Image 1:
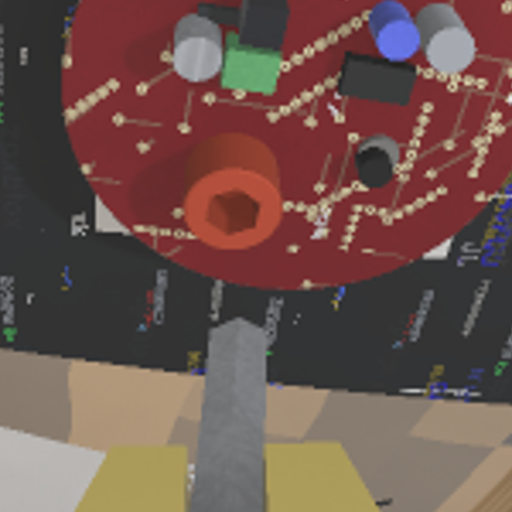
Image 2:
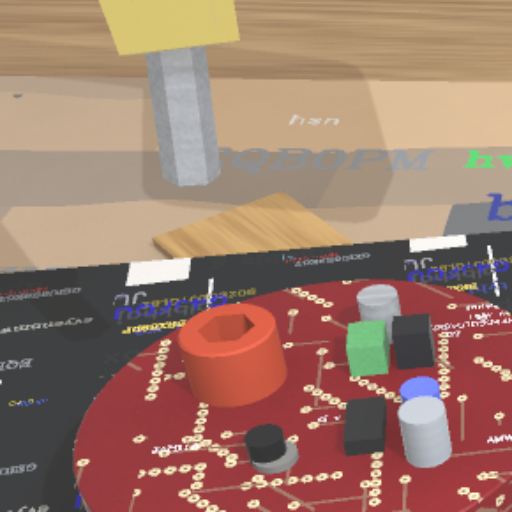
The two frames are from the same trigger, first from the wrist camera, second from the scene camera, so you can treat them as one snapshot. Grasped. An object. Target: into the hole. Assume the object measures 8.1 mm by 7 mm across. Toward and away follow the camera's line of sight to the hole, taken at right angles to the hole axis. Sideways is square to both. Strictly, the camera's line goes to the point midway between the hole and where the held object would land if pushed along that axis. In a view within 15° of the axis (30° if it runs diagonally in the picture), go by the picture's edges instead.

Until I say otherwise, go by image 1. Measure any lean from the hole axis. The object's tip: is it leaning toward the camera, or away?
away
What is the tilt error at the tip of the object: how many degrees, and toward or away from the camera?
6° away from the camera
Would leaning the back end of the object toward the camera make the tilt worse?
Yes
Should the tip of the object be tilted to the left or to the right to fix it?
The tip should be tilted to the left.
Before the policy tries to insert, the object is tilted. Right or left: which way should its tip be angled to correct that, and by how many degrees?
Left, 4 degrees
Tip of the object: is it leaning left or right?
Right.
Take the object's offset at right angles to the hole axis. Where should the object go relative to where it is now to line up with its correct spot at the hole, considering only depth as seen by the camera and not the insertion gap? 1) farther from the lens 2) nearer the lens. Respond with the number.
1
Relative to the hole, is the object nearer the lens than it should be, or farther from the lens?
Nearer
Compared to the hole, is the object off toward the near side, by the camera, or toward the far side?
Toward the near side, 1 mm.
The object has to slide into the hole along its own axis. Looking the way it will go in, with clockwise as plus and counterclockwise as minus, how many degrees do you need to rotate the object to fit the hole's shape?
+11°
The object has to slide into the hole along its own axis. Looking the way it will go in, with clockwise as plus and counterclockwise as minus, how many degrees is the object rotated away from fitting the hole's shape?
-11°
